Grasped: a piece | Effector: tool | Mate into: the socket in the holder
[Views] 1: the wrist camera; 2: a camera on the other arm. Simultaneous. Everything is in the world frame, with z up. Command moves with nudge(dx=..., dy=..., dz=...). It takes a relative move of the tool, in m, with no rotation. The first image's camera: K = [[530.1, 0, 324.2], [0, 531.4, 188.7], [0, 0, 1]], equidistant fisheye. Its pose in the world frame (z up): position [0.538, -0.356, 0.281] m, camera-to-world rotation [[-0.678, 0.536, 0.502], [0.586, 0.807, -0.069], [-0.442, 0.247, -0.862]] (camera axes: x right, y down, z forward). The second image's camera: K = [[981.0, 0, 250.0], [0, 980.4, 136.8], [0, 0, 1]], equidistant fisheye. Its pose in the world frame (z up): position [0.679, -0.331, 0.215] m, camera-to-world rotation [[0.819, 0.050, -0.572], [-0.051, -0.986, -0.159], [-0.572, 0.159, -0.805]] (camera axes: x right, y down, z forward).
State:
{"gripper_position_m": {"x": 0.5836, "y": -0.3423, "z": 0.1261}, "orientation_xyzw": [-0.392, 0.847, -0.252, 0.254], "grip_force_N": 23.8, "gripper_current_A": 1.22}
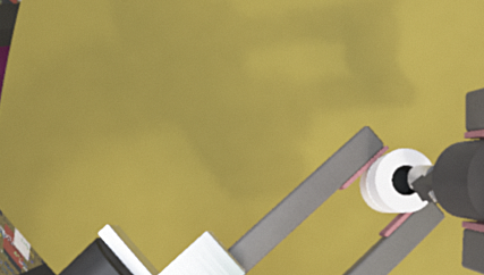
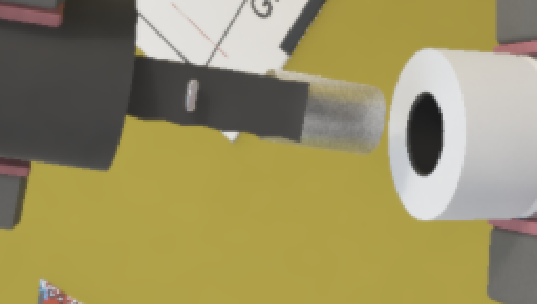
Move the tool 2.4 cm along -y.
nudge(dx=0.0000, dy=-0.0240, dz=0.0000)
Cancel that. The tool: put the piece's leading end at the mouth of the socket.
nudge(dx=0.0066, dy=-0.0023, dz=-0.0040)
